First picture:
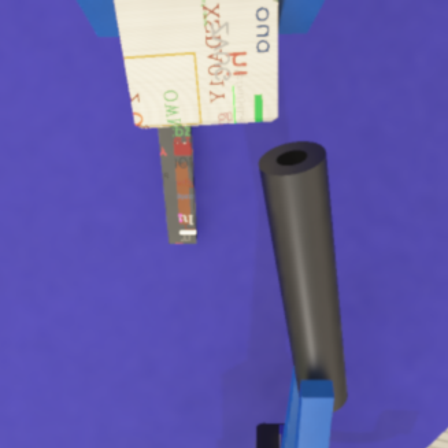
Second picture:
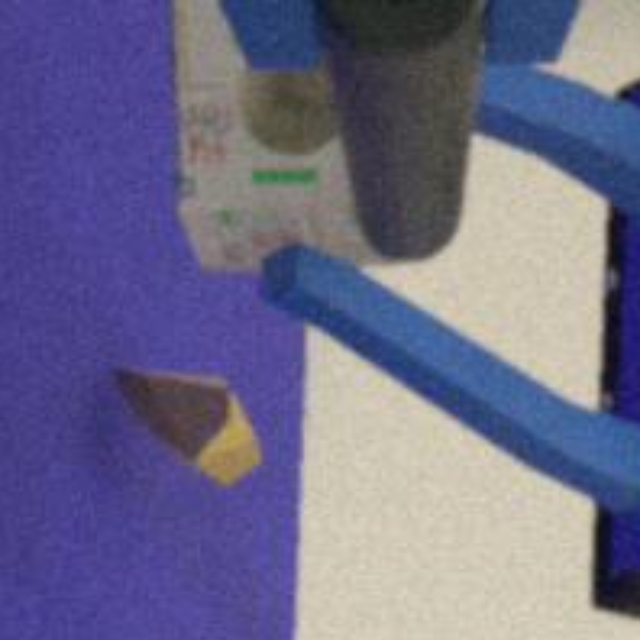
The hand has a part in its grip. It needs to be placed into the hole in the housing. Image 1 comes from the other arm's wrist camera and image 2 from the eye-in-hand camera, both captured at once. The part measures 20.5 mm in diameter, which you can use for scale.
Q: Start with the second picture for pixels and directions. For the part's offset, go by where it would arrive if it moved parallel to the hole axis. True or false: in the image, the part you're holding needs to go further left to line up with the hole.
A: True
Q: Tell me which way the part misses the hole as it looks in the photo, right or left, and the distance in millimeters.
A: Right, 19.1 millimeters
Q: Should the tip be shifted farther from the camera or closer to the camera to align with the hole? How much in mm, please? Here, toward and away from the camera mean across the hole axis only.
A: farther, 25.9 mm
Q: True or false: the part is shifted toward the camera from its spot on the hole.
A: True
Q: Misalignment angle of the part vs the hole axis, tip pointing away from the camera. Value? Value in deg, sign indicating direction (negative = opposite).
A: +8
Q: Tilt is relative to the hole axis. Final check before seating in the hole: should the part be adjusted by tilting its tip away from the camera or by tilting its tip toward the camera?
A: It should be adjusted by tilting its tip 8° toward the camera.
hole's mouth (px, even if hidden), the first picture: (213, 100)
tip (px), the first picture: (291, 157)
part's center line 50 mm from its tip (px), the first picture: (308, 287)
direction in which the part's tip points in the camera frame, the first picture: [-0.22, -0.69, -0.69]
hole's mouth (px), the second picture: (293, 97)
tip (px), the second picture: (408, 205)
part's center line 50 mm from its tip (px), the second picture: (405, 123)
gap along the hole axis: 9.8 mm
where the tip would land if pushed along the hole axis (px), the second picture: (409, 225)
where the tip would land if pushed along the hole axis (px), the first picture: (292, 125)
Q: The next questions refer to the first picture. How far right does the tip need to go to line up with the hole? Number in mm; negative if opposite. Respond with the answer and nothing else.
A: -23.5
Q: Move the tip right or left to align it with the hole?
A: left
